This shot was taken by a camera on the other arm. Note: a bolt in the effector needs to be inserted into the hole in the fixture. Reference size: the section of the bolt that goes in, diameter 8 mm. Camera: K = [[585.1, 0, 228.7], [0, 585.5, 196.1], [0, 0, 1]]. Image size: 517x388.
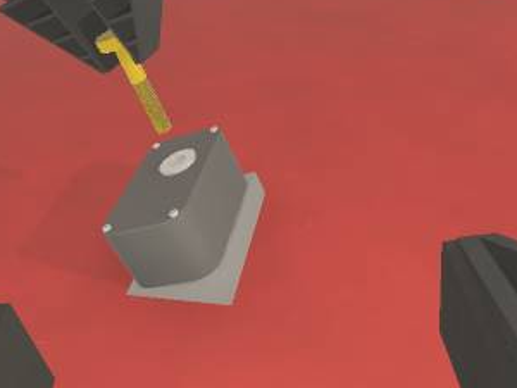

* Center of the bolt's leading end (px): (164, 129)
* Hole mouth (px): (177, 160)
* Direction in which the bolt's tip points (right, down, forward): [0.37, 0.77, 0.51]
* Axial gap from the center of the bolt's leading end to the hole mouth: 18.0 mm
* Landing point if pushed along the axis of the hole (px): (180, 158)
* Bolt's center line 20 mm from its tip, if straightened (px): (144, 94)

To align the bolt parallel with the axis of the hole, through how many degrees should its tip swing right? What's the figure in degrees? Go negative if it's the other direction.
2

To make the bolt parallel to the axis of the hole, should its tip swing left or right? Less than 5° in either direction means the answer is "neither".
neither
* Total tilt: 2°
